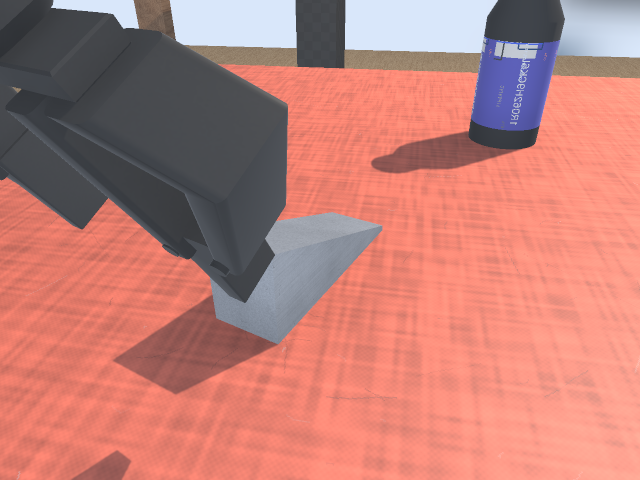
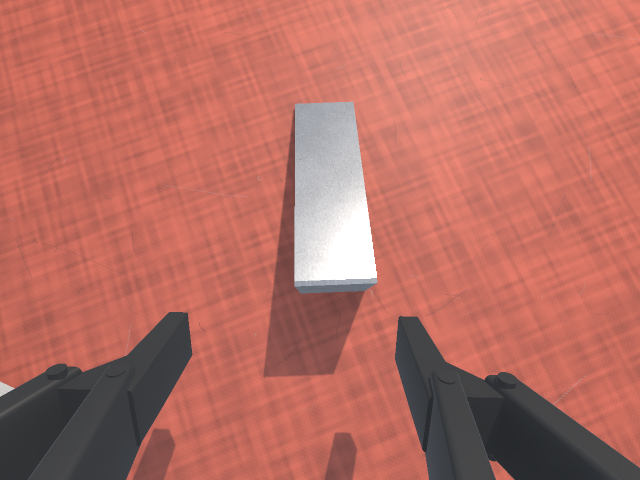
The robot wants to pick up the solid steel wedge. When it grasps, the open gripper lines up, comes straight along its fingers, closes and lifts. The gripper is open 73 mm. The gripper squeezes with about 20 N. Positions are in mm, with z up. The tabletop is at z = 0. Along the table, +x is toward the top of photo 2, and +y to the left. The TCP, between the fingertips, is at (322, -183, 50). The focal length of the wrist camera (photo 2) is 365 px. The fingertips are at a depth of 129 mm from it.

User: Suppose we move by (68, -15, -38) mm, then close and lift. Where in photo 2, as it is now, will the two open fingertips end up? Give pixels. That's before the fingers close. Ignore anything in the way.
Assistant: (257, 190) and (404, 192)

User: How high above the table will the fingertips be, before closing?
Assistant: 11 mm

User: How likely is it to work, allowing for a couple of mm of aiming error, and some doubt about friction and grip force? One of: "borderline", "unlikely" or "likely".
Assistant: likely

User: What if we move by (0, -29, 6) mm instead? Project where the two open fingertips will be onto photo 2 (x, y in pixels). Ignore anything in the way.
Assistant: (268, 335) and (484, 339)

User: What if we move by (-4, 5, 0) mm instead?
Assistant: (174, 347) and (382, 351)

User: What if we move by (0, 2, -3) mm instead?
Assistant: (189, 334) and (390, 337)

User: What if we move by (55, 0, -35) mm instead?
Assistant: (224, 213) and (376, 215)

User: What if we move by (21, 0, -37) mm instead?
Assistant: (221, 284) and (378, 287)

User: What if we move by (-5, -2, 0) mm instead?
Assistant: (194, 349) and (402, 353)
